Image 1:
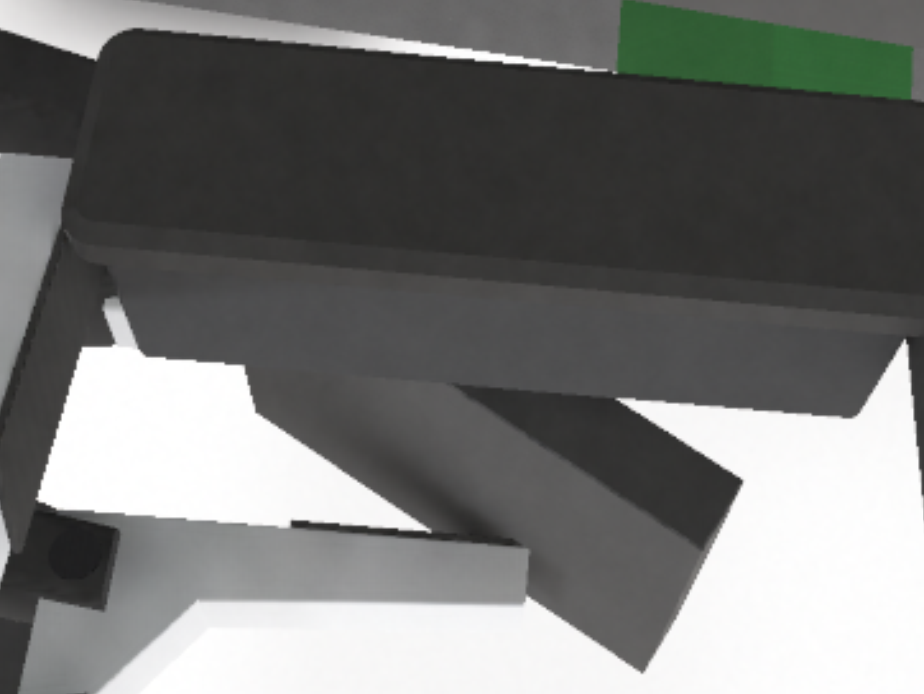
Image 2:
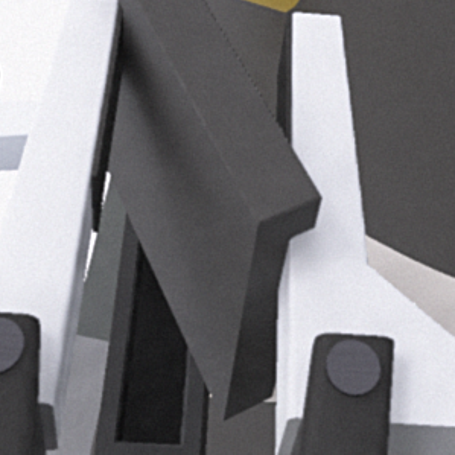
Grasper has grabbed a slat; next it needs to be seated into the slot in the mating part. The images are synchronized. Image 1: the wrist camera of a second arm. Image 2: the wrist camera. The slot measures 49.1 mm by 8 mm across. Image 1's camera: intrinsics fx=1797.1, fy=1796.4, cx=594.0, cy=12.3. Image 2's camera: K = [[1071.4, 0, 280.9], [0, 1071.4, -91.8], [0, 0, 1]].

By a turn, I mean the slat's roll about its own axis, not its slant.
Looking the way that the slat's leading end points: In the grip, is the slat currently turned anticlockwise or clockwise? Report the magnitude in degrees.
anticlockwise, 29°

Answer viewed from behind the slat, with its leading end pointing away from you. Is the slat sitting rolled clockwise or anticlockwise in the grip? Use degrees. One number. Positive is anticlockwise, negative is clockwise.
29

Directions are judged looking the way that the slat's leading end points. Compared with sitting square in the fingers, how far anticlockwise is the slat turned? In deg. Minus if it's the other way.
29

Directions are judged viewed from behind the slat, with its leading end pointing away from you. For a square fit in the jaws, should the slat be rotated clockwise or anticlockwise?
clockwise
